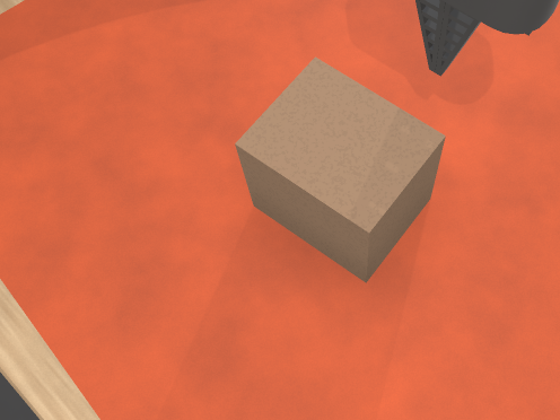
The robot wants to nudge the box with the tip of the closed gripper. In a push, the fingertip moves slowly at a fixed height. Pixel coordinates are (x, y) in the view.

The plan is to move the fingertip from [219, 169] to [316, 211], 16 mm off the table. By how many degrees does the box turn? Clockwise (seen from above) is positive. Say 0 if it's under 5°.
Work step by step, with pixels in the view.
In the view, it goes mostly right.
The center of mass is at [341, 173]. Projected to the push's height, it's at [342, 190].
The push's line passes below the center of mass.
Pushing right, below the center of mass, turns it counterclockwise.
Answer: -29
